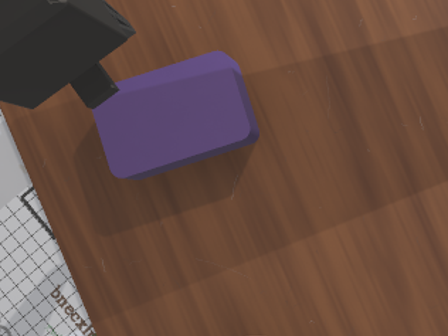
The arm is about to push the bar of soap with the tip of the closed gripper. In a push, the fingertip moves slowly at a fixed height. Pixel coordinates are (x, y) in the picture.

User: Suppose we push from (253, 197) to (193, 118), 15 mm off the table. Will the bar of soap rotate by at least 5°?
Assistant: Yes

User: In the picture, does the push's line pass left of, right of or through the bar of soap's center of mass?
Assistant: Right of it

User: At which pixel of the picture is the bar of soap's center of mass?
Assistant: (176, 116)

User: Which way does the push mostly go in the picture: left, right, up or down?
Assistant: up
